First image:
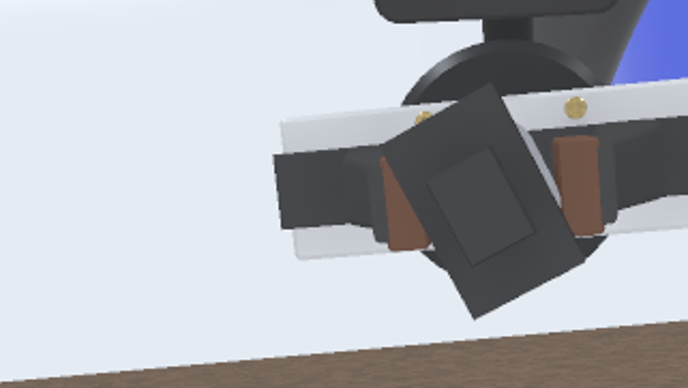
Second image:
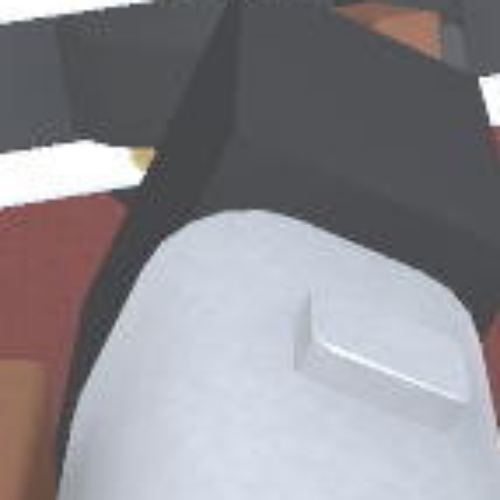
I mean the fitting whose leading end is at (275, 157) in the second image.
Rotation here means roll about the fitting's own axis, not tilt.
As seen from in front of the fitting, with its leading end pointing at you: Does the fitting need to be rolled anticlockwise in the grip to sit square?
no

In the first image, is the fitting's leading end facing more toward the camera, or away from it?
toward

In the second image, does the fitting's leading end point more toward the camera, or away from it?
away

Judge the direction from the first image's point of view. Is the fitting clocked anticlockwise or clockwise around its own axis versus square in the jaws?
anticlockwise

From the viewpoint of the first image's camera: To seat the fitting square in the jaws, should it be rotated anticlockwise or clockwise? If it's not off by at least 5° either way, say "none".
clockwise
